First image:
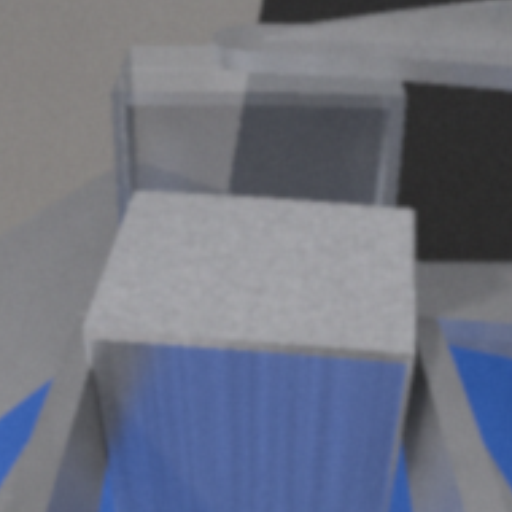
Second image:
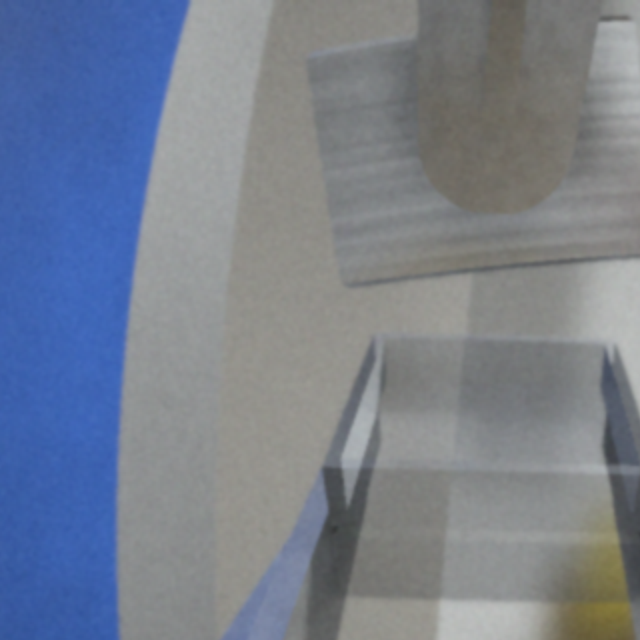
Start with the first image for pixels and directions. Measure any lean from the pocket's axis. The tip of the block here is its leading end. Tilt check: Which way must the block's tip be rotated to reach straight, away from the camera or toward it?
The tip must be rotated 8° away from the camera.
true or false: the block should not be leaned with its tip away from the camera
false
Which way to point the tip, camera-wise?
Away from the camera.
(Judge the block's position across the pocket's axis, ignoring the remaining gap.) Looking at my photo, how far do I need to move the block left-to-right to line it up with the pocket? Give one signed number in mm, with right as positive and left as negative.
-2.2 mm
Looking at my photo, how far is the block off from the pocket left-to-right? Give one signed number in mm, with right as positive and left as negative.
+2.2 mm
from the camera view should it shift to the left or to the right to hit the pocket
to the left
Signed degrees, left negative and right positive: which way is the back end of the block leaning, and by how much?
-6°
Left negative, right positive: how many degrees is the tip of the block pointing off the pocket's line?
6°
